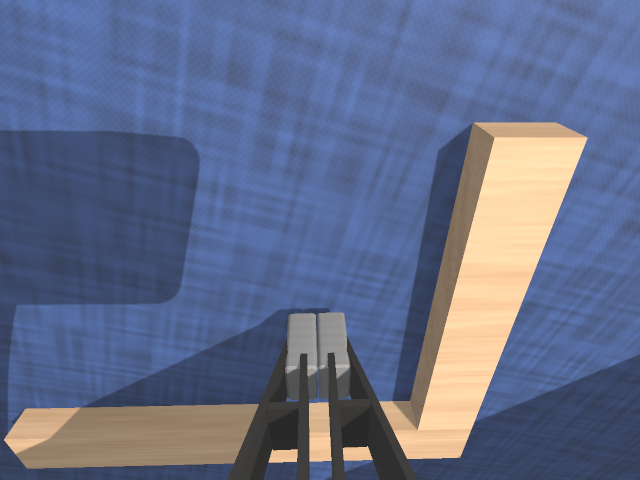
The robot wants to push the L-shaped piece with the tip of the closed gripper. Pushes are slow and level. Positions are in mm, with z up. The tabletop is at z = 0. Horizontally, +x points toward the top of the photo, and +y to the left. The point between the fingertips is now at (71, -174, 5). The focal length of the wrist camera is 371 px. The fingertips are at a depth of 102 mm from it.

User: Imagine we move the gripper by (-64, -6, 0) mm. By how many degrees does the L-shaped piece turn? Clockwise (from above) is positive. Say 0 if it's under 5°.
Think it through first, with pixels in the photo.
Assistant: The push goes from (316, 328) to (332, 453).
In the photo, it goes mostly down.
The center of mass is at (321, 392).
The push's line passes through the center of mass.
Pushing down, through the center of mass, slides it with almost no turn.
Answer: 0

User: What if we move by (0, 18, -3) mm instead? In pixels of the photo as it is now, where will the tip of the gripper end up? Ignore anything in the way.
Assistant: (252, 321)

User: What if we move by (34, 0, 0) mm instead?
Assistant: (315, 219)

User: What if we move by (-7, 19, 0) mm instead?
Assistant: (250, 347)

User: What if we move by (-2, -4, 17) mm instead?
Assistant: (334, 387)

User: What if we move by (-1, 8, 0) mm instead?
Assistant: (286, 331)
